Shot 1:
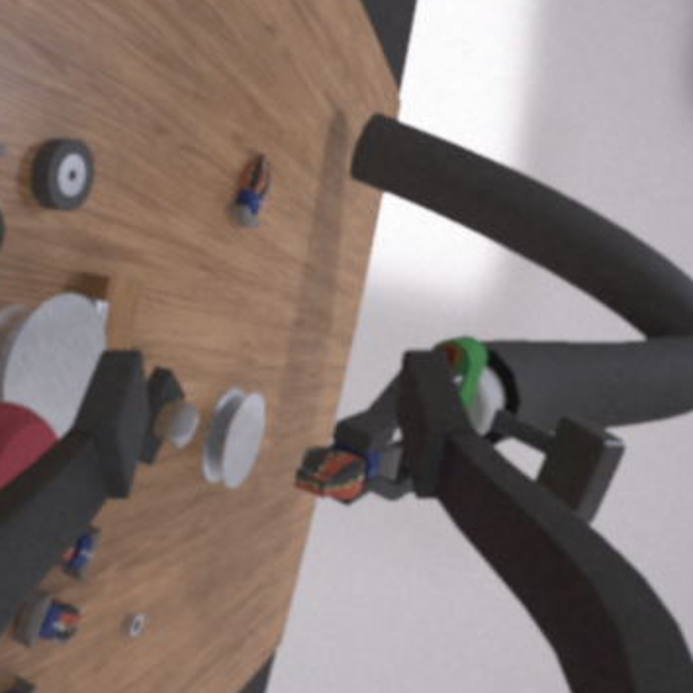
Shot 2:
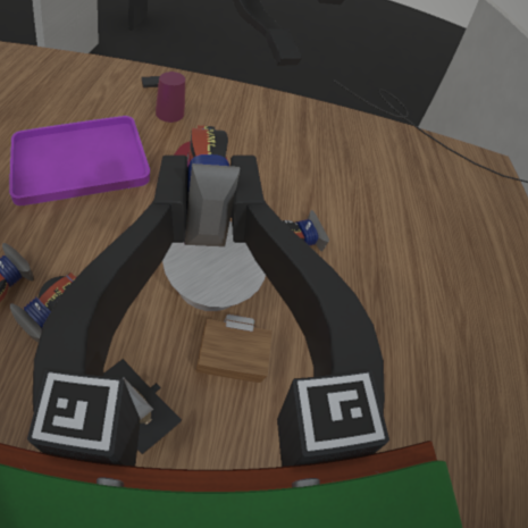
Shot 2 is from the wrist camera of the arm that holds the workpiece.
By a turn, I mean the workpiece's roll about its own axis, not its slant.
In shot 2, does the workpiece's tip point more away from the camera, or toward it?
away

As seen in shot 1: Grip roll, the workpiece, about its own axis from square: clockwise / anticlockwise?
anticlockwise

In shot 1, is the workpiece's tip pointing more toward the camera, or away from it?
toward
